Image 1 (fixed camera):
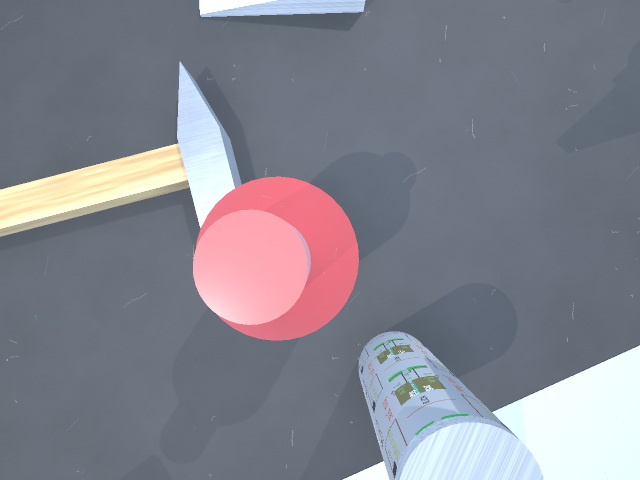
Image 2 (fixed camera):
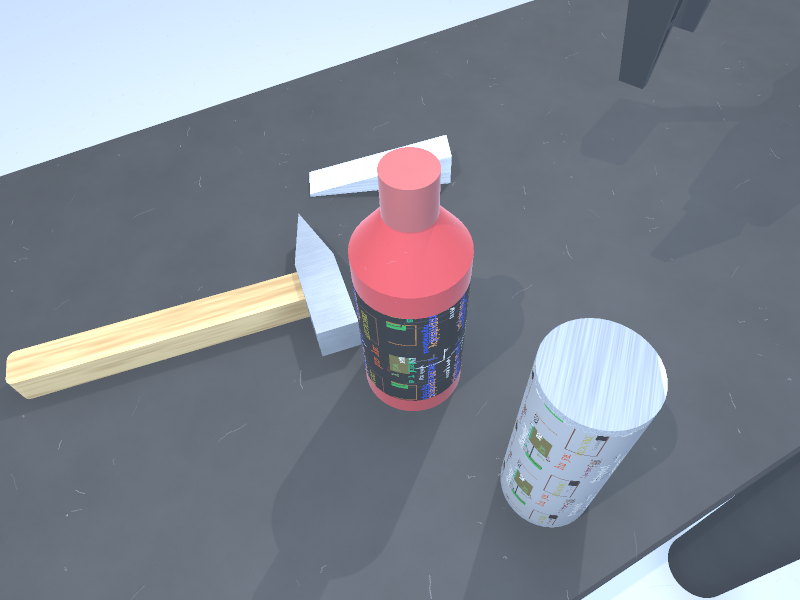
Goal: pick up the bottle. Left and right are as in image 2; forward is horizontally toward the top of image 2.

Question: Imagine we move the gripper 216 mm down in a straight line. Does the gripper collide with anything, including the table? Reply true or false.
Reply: true
